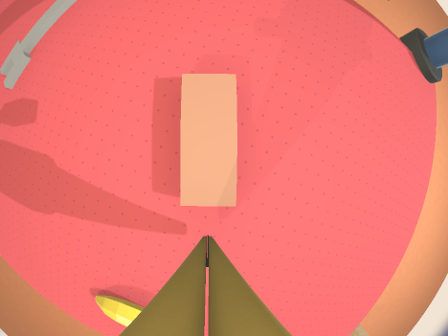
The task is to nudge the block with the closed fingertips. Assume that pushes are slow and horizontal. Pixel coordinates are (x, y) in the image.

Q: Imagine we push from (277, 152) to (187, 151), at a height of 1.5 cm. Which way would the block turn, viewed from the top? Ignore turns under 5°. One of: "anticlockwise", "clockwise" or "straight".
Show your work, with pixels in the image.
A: In the image, it goes mostly left.
The center of mass is at (208, 139).
The push's line passes below the center of mass.
Pushing left, below the center of mass, turns it clockwise.
Answer: clockwise
